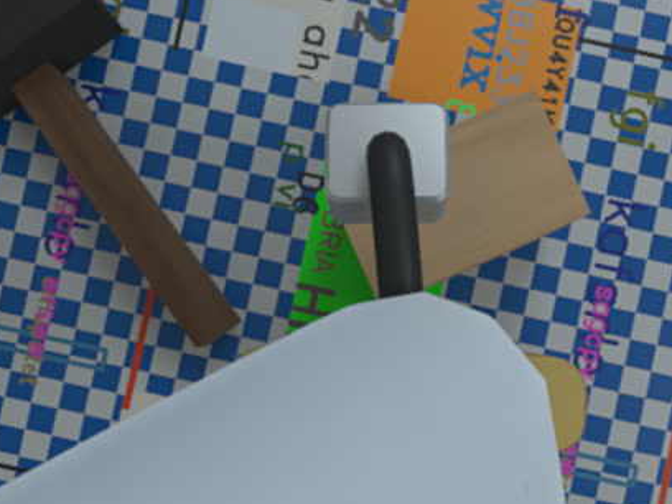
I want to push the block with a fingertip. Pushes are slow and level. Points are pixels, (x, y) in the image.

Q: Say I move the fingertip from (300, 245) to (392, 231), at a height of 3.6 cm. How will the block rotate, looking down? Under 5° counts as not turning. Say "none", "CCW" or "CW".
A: none
